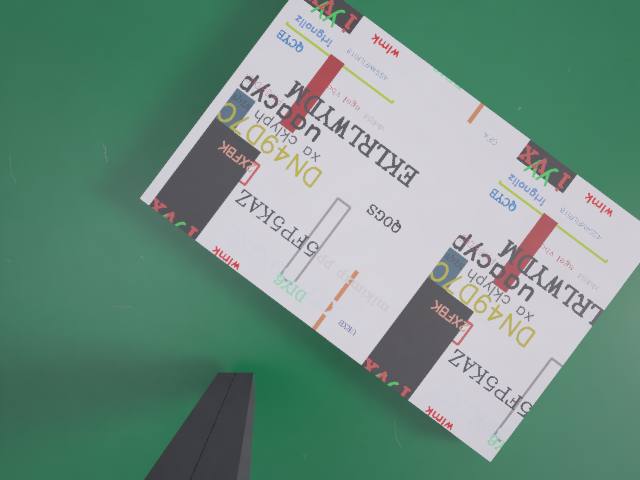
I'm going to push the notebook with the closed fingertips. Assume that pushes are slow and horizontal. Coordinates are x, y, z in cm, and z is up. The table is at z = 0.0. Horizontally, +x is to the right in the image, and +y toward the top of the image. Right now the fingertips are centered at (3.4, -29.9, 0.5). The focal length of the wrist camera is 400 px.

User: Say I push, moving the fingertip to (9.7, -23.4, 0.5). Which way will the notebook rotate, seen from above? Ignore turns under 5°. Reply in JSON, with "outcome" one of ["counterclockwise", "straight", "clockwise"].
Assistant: {"outcome": "straight"}

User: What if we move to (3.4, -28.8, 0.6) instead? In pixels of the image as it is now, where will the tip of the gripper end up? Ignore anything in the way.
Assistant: (237, 345)

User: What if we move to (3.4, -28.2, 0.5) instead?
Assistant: (238, 327)
